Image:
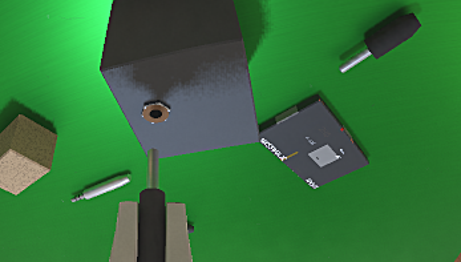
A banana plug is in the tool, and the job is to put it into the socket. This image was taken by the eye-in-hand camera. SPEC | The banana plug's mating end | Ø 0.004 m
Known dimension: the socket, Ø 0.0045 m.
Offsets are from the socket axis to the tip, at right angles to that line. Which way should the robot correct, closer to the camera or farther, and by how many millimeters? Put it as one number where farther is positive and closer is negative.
-7.0 mm
